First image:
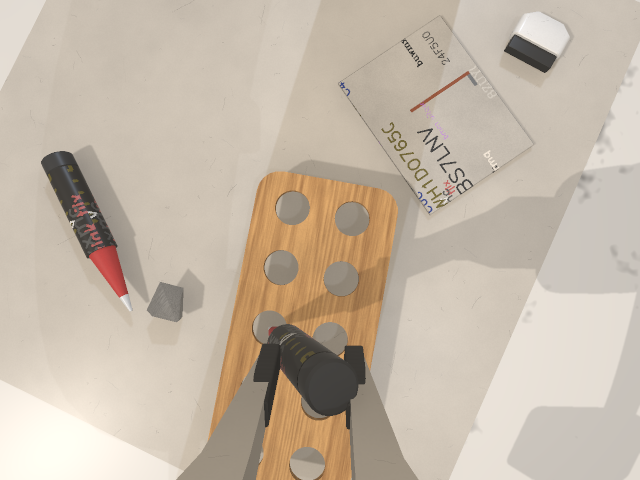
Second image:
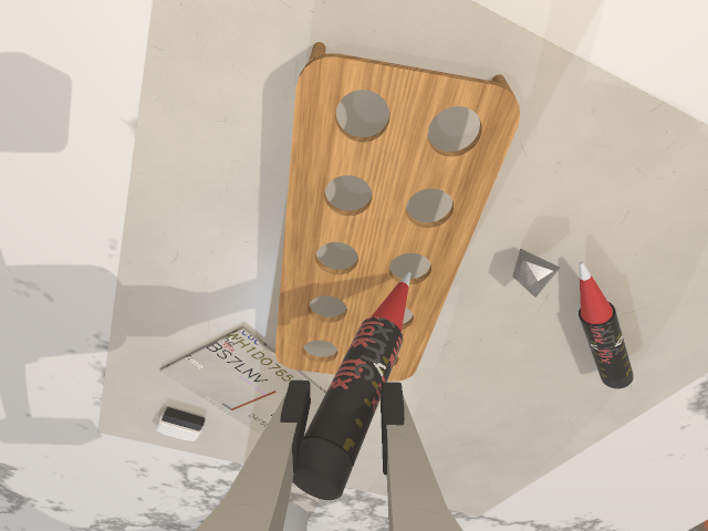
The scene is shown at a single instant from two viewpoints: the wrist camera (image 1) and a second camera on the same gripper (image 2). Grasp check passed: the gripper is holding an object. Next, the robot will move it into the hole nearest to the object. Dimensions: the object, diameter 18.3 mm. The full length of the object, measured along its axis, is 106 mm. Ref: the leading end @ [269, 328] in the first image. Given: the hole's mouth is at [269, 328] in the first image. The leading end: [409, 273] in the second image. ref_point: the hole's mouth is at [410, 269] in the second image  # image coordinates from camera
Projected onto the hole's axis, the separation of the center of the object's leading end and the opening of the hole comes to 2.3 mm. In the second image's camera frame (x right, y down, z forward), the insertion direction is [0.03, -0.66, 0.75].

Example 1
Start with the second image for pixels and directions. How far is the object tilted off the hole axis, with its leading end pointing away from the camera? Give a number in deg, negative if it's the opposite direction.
5
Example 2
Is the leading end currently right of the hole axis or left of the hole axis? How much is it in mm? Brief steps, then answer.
Leading end at [409, 273], hole at [410, 269]
Gap along the axis ≈ 2.3 mm
Pushed straight in, it lands at [408, 270]
Its miss has a component of 1.5 px left
Scale that way ≈ 2.14 px/mm
Offset = 1.5 / 2.14 = 0.7 mm
Answer: 0.7 mm left
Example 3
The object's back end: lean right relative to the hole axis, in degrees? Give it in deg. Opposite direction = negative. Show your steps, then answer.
Leading end at [409, 273]
50 mm back along its center line: [373, 350]
If it were straight, that would be at [416, 360]
The difference has a component of 41.6 px left
At about 2.58 px/mm, that's 41.6 / 2.58 = 16.1 mm
Its back end leans asin(16.1 / 50) = 19° that way, so its leading end points right
Answer: -19
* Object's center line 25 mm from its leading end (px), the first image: [279, 337]
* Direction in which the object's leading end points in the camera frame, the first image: [-0.30, 0.02, 0.95]
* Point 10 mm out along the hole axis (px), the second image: [411, 283]
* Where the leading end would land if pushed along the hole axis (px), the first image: [270, 327]
